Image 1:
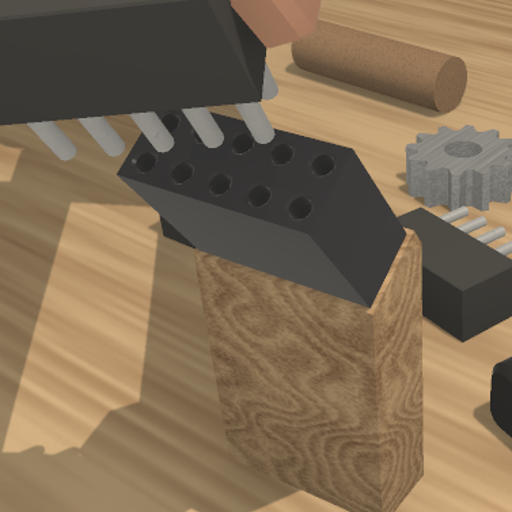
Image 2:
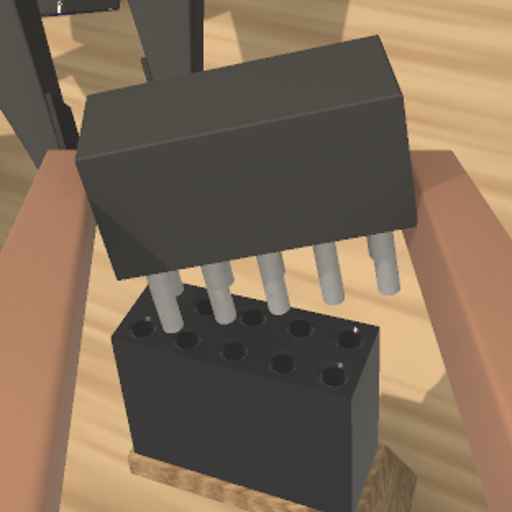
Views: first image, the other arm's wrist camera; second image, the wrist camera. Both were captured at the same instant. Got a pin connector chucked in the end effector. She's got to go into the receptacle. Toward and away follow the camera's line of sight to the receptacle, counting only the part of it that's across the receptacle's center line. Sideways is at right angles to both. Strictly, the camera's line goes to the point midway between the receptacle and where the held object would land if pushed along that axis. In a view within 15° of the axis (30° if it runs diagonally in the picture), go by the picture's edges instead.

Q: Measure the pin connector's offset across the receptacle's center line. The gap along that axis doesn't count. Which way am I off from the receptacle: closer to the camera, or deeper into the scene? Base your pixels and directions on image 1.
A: Deeper into the scene.
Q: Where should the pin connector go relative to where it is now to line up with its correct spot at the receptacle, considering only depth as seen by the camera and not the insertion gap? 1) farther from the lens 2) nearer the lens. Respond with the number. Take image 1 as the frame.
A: 2
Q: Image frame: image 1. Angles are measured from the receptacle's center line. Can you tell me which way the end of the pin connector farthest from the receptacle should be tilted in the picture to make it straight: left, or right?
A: Left
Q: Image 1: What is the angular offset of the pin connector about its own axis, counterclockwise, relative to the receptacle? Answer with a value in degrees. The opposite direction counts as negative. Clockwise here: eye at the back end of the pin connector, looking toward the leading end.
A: +24.7
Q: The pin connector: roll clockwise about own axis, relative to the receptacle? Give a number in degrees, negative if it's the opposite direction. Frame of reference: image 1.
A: -24.7
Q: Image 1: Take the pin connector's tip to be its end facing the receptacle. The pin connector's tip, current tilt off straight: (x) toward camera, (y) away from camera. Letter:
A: y
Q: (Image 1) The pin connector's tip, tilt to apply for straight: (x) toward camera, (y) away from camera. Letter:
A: x
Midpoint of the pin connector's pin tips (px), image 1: (167, 122)
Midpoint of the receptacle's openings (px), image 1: (229, 162)
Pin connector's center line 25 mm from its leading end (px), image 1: (88, 10)
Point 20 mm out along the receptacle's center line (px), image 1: (164, 87)
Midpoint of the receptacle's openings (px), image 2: (243, 332)
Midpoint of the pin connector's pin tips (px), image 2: (277, 289)
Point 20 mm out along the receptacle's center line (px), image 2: (233, 231)
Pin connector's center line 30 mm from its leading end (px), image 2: (237, 120)
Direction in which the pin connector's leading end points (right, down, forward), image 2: [0.23, 0.81, 0.54]
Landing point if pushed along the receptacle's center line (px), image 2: (280, 338)
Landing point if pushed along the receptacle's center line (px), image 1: (199, 156)
